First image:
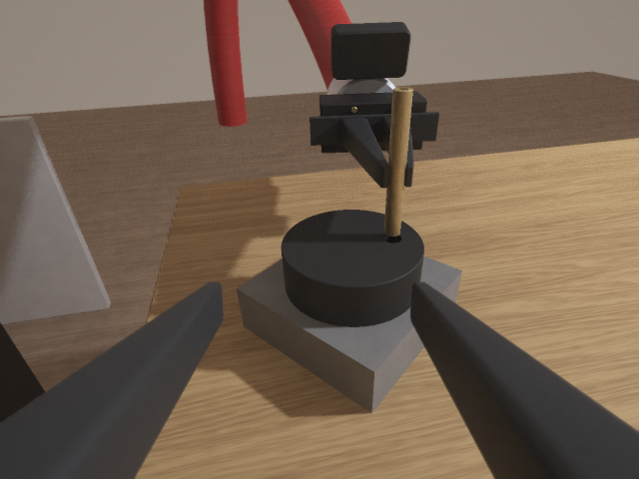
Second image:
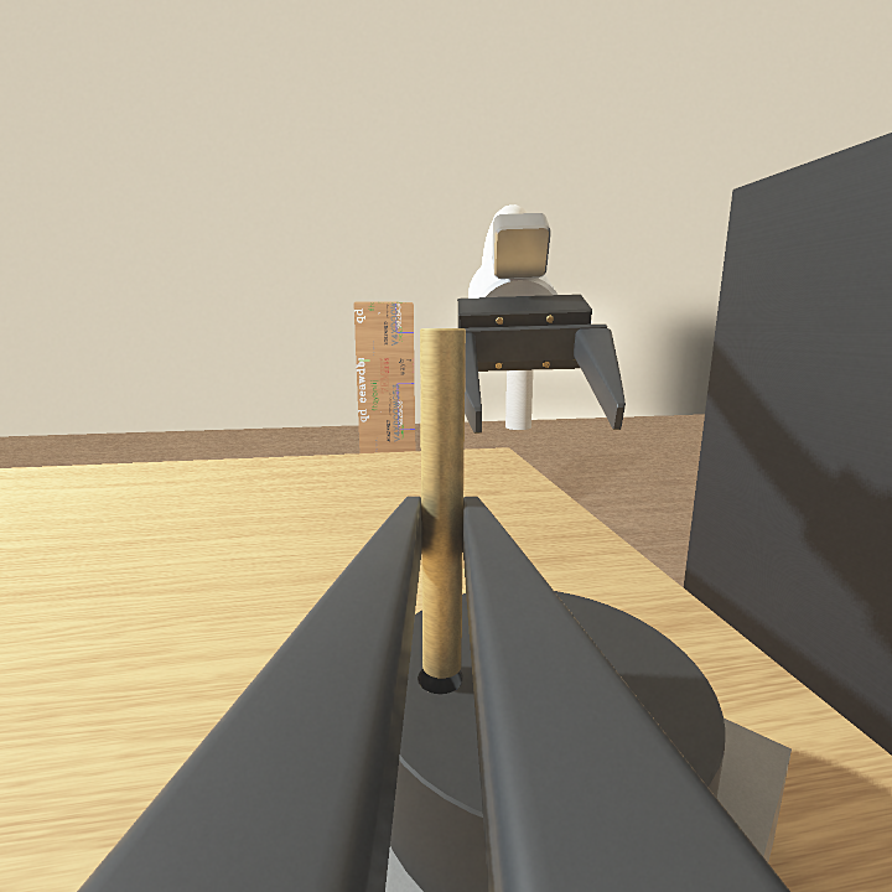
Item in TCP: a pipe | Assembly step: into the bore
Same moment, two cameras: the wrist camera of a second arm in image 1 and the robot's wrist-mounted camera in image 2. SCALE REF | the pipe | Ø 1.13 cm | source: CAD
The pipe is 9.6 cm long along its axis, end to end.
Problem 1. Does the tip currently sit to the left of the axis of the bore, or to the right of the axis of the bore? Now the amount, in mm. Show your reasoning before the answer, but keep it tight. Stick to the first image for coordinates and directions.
Tip at (392, 232), bore at (392, 238)
Gap along the axis ≈ 4.6 mm
Pushed straight in, it lands at (391, 237)
Its miss has a component of 0.8 px to the left
Scale that way ≈ 1.43 px/mm
Offset = 0.8 / 1.43 = 0.6 mm
Answer: 0.6 mm left
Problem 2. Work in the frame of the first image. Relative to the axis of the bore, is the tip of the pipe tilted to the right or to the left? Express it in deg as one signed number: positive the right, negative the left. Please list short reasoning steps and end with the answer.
Tip at (392, 232)
50 mm back along its center line: (397, 164)
If it were straight, that would be at (397, 164)
The difference has a component of 0.2 px to the left
At about 1.6 px/mm, that's 0.2 / 1.6 = 0.1 mm
Its top leans asin(0.1 / 50) = 0° that way
Answer: 0
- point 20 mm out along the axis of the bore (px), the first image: (394, 213)
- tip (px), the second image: (442, 665)
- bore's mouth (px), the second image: (440, 677)
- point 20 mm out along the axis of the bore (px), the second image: (440, 617)
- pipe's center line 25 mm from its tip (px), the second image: (442, 587)
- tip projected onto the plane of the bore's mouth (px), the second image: (442, 678)
